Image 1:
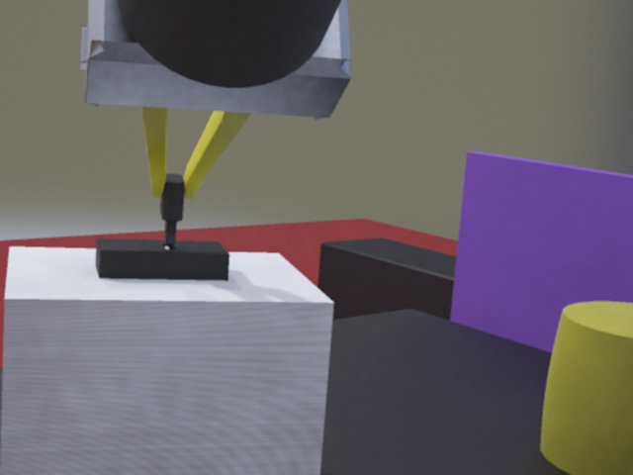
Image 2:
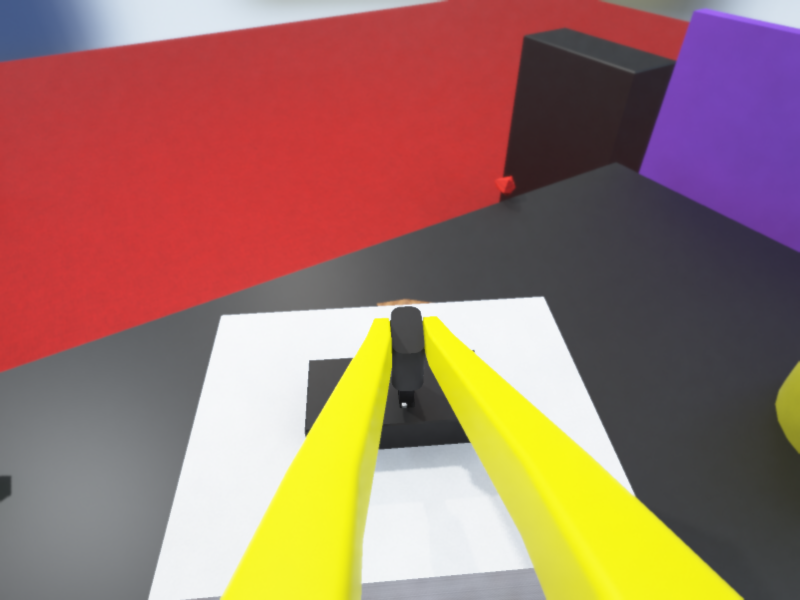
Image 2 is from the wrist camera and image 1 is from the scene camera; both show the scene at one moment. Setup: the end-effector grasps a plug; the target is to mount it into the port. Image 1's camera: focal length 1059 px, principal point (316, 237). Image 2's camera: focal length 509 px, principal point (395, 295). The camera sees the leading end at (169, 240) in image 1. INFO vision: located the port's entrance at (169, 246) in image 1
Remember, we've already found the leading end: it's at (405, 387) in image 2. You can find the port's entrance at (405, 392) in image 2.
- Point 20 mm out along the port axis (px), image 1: (171, 204)
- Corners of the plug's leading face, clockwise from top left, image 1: (164, 236), (173, 237), (175, 244), (165, 244)
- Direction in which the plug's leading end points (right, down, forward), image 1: [-0.10, 0.96, 0.27]
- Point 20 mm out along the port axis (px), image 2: (406, 351)
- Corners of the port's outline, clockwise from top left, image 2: (396, 378), (411, 377), (415, 407), (399, 408)
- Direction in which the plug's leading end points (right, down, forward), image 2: [0.00, 0.68, 0.73]
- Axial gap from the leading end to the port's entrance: 2.9 mm
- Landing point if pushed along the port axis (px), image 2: (405, 392)
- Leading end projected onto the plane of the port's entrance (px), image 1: (169, 246)
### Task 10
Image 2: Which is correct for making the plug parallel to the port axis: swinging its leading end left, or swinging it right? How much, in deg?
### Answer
0°
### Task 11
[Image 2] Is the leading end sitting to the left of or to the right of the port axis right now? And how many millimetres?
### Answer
0.0 mm
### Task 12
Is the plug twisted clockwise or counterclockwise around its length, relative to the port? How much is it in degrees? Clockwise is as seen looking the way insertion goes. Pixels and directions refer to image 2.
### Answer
Clockwise, 2°
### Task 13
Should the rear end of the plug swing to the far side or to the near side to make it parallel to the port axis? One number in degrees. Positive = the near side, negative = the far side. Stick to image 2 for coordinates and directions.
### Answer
-6
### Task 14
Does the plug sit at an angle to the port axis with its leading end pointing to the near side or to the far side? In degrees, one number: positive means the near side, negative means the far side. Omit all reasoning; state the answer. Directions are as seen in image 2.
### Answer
-6
